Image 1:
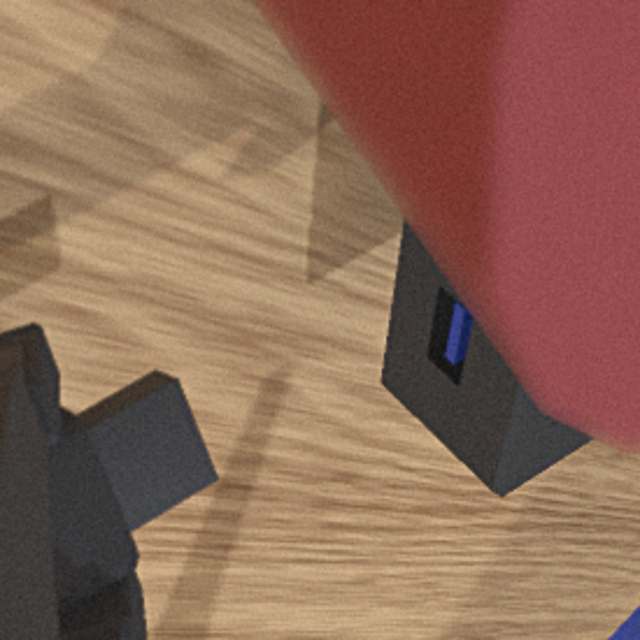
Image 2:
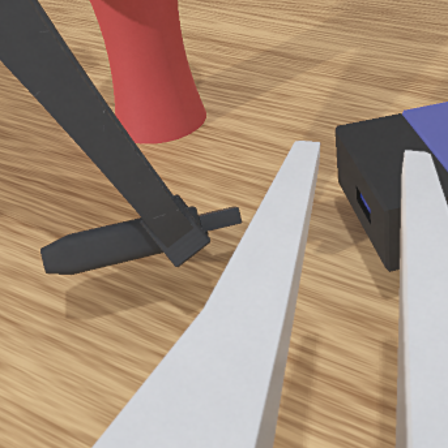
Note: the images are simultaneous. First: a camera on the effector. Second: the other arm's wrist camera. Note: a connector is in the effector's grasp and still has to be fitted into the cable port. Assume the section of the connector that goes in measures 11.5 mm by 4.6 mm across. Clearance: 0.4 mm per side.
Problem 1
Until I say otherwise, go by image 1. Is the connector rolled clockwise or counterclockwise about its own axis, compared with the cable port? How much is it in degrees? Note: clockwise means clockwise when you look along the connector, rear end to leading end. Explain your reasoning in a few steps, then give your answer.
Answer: Across its leading end, its midline runs from (168, 372) to (208, 473)
Matched to the cable port, that would run from (187, 387) to (190, 457)
So it's rolled about 33° counterclockwise
=> counterclockwise, 33°
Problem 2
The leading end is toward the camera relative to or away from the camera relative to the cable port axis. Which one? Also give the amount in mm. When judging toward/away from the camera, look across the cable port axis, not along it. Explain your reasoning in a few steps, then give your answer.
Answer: Image 1: leading end at (188, 423), cable port at (449, 337)
Image 2: leading end at (238, 214), cable port at (363, 204)
Let g be the gap along the axis, d the offset away from image 1's camera, and s the offset downward in image 1
s ≈ -5.6 mm
In image 1 it looks 25.2 mm out along the axis: 0.87 g + 0.5 d + 0.01 s = 25.2
In image 2 it looks -5.0 mm across the axis (down is positive): 0.93 d - 0.38 s = -5.0
Solving: g = 33.4 mm, d = -7.7 mm
=> toward, 7.7 mm
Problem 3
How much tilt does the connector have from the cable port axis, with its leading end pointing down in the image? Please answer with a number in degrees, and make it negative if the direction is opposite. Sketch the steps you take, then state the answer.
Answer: Leading end at (188, 423)
10 mm back along its center line: (102, 474)
If it were straight, that would be at (102, 472)
The difference has a component of 1.2 px down in the image
At about 10.63 px/mm, that's 1.2 / 10.63 = 0.1 mm
Its rear end leans asin(0.1 / 10) = 1° that way, so its leading end points up in the image
=> -1
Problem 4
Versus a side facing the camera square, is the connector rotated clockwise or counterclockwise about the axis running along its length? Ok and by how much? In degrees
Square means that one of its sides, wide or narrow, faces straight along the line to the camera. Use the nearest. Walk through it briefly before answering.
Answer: Across its leading end, its midline runs from (168, 372) to (208, 473)
Square to the camera, that would run from (158, 372) to (219, 475)
So it's rolled about 26° clockwise
=> clockwise, 26°
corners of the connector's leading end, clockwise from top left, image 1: (157, 367), (179, 377), (220, 479), (197, 467)
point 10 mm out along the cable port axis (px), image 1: (377, 379)
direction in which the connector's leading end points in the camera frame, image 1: [0.84, -0.45, 0.29]
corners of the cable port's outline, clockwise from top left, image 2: (356, 185), (370, 209), (370, 225), (356, 200)
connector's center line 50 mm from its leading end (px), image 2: (52, 258)
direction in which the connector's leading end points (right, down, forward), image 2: [0.95, -0.22, 0.23]
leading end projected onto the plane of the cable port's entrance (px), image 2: (352, 189)
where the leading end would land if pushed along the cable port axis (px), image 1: (453, 272)
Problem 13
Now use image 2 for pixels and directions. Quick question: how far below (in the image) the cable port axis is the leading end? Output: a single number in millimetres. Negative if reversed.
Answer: -4.9
